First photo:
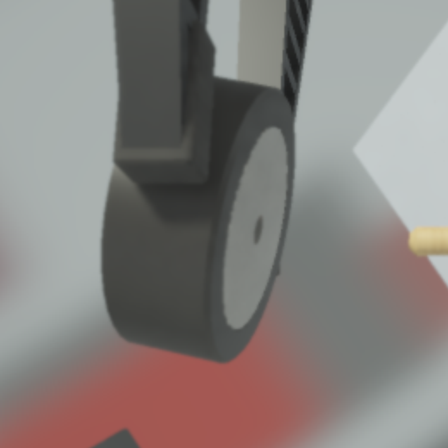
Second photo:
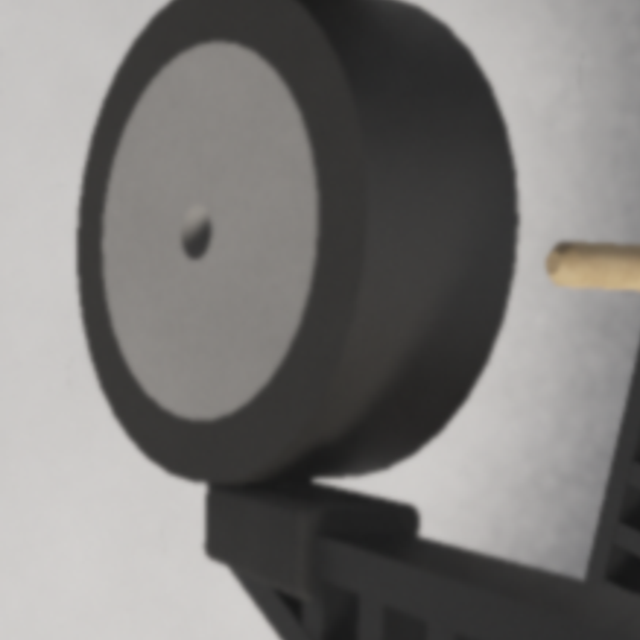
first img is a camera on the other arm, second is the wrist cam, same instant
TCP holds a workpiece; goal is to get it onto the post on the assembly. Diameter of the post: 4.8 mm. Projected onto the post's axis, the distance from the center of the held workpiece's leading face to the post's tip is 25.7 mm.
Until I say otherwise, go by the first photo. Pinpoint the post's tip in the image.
(409, 241)
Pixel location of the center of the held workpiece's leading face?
(258, 230)
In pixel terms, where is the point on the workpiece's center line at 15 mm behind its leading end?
(174, 212)
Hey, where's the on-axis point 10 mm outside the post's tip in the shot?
(349, 241)
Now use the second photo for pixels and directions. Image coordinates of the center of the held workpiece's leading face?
(337, 239)
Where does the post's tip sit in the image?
(552, 263)
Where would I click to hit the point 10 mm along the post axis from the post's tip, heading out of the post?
(466, 259)
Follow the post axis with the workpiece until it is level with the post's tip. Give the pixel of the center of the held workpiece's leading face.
(566, 250)
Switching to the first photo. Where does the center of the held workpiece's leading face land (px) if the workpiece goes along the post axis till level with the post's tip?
(410, 230)
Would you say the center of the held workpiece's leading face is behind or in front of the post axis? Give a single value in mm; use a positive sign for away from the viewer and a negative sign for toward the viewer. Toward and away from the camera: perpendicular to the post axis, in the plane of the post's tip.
2
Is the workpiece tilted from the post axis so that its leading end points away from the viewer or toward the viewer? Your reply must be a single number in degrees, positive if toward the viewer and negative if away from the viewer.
2
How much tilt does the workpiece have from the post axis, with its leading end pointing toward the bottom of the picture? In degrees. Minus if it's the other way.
12
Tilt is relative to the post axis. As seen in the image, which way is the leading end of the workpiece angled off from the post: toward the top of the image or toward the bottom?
bottom
